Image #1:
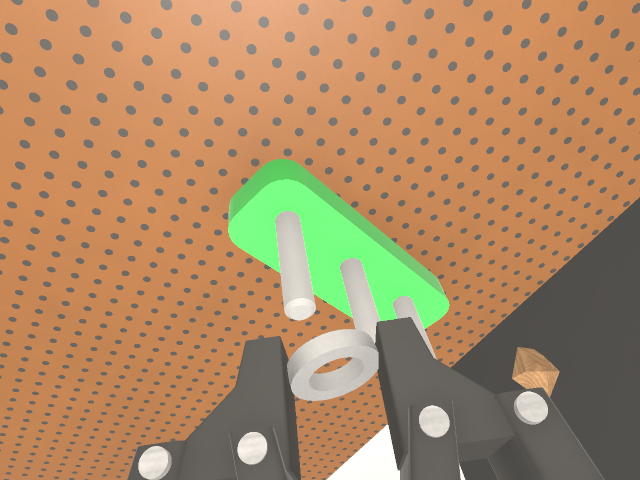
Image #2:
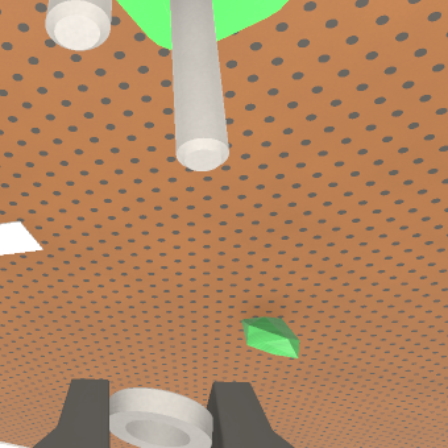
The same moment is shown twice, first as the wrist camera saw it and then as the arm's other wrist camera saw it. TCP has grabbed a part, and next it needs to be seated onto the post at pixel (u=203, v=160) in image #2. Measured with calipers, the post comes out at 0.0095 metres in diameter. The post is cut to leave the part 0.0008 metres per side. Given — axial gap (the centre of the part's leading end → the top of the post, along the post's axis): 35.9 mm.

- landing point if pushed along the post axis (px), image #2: [157, 230]
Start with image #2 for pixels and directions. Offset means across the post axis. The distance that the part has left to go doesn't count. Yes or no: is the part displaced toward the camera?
No
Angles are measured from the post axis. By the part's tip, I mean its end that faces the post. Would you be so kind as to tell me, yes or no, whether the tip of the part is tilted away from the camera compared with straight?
Yes
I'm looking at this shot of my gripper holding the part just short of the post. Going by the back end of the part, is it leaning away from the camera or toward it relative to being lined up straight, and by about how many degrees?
Toward the camera, 7°
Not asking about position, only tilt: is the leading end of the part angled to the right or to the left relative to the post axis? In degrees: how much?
right, 8°
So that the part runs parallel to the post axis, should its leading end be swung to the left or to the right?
left
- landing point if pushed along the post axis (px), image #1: [308, 243]
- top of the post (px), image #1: [300, 312]
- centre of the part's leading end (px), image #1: [330, 357]
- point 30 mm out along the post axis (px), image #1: [313, 404]
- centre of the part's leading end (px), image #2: [160, 410]
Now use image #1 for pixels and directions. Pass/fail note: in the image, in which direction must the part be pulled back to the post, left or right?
Left
